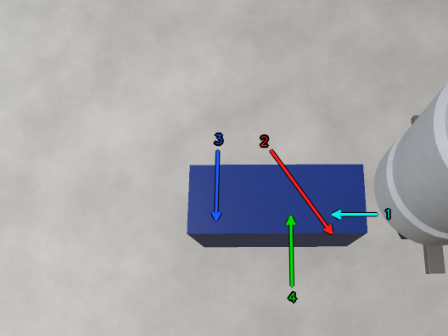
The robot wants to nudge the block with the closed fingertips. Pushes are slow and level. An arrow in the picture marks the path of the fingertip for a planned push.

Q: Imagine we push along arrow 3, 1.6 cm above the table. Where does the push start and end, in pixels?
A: From (217, 151) to (216, 219)

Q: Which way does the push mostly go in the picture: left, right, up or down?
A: down

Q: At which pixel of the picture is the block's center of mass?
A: (275, 209)

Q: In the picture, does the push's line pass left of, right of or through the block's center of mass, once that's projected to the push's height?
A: Left of it

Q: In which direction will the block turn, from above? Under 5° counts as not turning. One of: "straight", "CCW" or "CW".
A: CCW
